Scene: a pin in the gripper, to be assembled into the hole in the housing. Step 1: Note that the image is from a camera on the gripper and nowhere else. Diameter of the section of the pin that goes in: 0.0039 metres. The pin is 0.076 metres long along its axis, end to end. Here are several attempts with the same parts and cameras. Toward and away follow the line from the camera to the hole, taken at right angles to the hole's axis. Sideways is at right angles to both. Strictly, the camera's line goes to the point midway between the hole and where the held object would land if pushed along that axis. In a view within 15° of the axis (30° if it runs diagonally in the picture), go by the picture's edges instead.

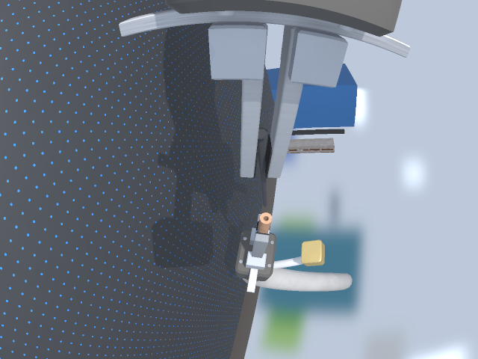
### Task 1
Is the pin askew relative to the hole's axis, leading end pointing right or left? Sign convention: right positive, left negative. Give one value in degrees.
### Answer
7.8

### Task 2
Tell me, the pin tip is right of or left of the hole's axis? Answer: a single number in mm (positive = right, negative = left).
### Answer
-2.8
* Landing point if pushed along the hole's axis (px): (262, 217)
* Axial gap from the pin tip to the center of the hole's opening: 19.2 mm

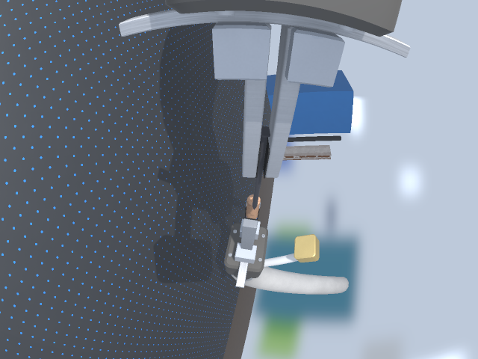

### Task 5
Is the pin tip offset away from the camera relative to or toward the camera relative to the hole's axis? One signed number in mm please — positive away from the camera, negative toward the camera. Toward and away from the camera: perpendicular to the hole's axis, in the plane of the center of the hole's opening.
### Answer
-10.4

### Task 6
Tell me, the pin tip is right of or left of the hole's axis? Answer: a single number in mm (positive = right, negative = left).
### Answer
1.4
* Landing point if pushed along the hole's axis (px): (253, 211)
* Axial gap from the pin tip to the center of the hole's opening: 2.4 mm

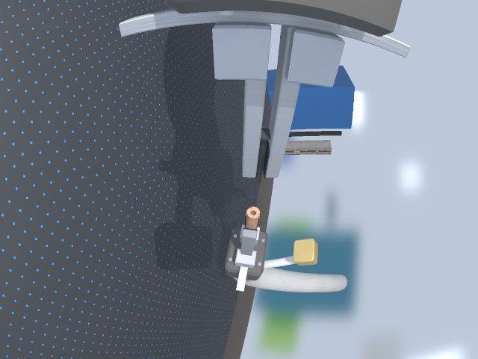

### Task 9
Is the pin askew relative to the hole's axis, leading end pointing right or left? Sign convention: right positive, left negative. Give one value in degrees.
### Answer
0.0

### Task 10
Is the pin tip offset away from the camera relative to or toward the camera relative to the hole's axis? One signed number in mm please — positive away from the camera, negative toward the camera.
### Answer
0.0

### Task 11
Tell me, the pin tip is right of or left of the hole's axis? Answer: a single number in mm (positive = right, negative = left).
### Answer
0.0
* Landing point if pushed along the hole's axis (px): (253, 212)
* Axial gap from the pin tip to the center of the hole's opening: 10.9 mm

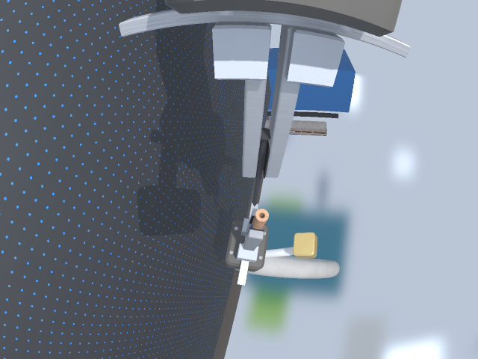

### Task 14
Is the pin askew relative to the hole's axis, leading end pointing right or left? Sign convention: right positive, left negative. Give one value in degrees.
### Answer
5.1

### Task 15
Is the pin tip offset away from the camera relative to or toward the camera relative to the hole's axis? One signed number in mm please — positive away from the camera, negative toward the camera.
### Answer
2.9

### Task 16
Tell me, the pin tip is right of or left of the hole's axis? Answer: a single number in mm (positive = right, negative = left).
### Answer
-8.6
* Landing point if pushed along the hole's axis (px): (253, 208)
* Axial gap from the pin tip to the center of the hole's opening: 4.3 mm

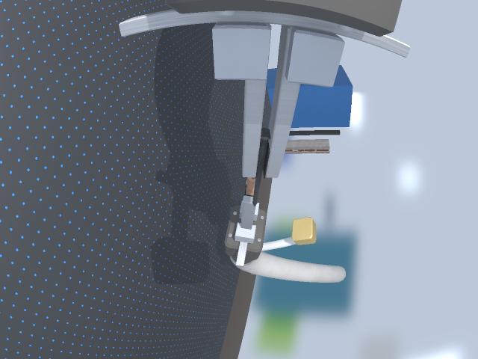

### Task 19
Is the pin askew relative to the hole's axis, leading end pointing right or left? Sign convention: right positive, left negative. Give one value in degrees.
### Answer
0.5

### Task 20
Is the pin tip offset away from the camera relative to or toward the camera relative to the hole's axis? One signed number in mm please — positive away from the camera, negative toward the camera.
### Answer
-30.8

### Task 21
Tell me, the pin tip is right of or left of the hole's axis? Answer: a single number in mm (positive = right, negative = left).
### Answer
4.4
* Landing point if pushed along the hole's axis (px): (254, 207)
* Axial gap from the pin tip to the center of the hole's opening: 1.5 mm

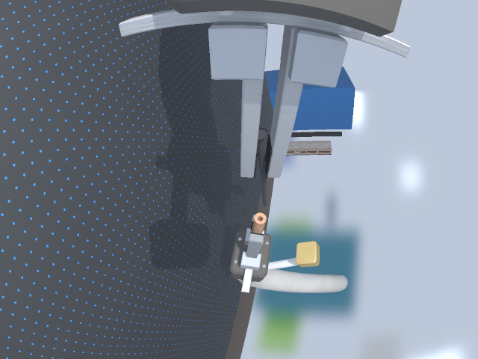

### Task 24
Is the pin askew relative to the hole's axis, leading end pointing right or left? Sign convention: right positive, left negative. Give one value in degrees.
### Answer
8.4

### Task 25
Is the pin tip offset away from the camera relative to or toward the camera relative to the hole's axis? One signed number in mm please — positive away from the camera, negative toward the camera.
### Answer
0.6

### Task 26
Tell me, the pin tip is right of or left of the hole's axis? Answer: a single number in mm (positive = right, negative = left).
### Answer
1.6
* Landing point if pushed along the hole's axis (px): (262, 218)
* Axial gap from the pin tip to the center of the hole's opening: 21.2 mm

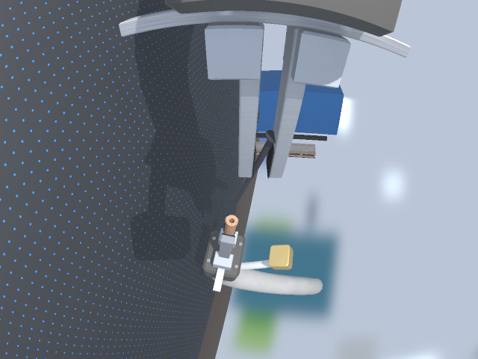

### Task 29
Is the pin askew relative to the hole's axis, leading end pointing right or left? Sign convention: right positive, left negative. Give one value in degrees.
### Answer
-9.1

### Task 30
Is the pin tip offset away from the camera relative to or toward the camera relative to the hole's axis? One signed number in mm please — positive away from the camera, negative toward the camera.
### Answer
3.1
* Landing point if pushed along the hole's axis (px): (232, 217)
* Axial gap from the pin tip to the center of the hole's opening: 26.4 mm

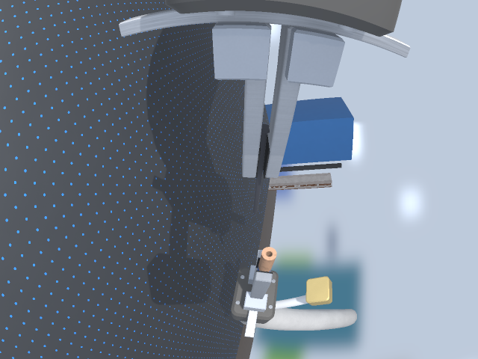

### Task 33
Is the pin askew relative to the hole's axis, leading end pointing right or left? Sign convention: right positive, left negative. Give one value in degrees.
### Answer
0.0

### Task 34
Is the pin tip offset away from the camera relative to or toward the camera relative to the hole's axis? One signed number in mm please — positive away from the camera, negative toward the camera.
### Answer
26.8

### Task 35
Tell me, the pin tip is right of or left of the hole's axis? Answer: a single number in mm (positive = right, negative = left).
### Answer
-16.5
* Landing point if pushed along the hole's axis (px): (254, 220)
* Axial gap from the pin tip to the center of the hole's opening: 7.8 mm
